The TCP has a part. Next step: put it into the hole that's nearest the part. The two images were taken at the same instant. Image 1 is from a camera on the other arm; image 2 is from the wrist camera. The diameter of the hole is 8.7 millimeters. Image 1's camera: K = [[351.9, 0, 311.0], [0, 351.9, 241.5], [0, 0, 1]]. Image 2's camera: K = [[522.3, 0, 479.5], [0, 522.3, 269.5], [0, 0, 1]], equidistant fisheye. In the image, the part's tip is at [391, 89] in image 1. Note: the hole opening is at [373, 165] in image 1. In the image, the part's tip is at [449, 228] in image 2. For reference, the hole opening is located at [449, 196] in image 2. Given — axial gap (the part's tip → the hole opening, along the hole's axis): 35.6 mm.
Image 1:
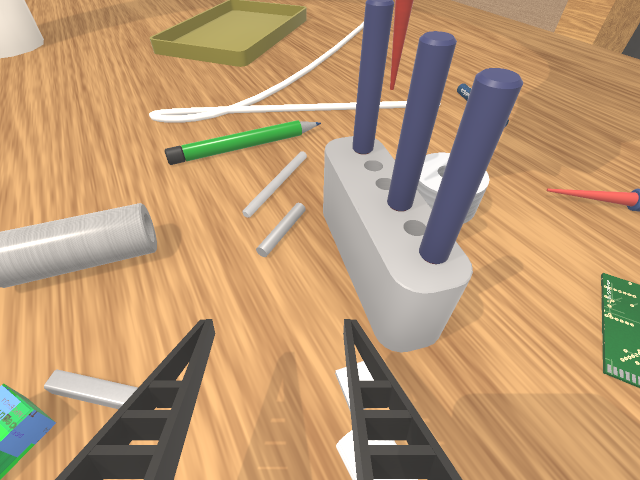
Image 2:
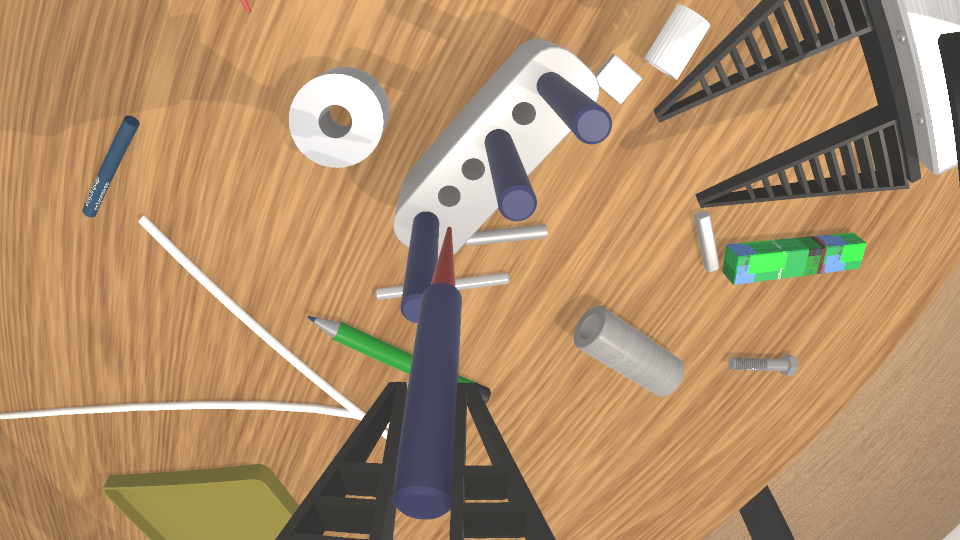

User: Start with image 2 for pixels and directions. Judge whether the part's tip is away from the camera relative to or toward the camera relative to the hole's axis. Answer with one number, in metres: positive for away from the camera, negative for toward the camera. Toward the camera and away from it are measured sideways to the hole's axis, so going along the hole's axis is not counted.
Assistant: -0.0029

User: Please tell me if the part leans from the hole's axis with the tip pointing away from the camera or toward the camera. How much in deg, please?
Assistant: toward, 3 deg

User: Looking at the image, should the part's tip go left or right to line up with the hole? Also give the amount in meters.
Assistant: left, 0.0001 m

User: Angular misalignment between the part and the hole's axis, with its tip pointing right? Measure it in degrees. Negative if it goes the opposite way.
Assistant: 3

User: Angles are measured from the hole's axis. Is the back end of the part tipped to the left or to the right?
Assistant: left
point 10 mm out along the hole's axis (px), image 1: [376, 146]
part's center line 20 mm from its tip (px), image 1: [400, 29]
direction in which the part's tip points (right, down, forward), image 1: [0.01, 0.73, 0.68]
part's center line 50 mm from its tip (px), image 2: [438, 327]
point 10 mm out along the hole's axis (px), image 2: [449, 206]
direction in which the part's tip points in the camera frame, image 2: [0.00, -0.53, 0.85]
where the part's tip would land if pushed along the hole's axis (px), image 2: [449, 189]
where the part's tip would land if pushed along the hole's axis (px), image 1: [378, 167]
